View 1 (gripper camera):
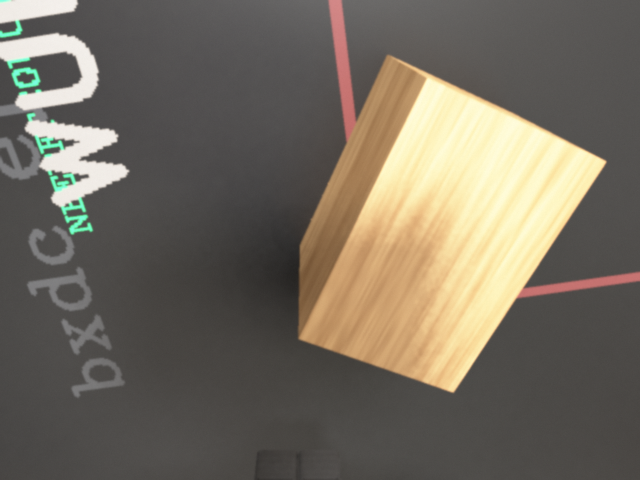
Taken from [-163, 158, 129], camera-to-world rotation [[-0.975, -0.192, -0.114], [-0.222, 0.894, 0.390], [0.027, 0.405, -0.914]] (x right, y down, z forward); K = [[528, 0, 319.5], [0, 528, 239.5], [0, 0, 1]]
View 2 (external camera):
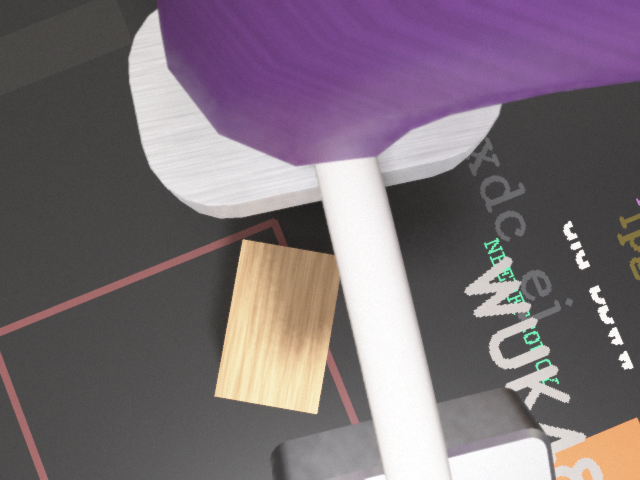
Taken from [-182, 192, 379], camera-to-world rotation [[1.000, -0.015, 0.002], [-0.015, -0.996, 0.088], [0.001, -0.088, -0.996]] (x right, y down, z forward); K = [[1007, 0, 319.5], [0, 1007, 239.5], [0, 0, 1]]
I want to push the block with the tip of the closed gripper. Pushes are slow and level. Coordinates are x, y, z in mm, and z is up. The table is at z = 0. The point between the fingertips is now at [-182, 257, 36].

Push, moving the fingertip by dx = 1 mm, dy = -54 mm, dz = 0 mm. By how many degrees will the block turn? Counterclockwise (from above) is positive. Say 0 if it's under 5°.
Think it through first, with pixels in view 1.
The push goes from [298, 466] to [348, 267].
In view 1, it goes mostly up.
The center of mass is at [418, 212]. Projected to the push's height, it's at [432, 238].
The push's line passes left of the center of mass.
Pushing up, left of the center of mass, turns it clockwise.
Answer: -12
